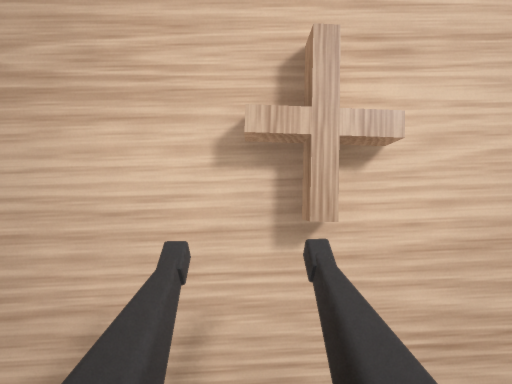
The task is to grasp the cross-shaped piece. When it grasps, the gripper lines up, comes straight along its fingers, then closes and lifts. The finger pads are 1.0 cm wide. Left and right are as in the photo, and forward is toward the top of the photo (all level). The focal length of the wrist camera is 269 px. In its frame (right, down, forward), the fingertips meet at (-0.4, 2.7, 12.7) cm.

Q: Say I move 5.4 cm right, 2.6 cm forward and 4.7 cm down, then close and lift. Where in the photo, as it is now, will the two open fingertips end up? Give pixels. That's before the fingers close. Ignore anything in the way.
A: (288, 196) and (369, 195)

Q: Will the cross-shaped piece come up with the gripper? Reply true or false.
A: true

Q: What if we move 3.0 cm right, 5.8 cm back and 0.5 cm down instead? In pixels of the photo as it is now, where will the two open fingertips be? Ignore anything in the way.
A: (254, 369) and (364, 366)

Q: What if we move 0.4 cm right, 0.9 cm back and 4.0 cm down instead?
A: (210, 254) and (297, 252)
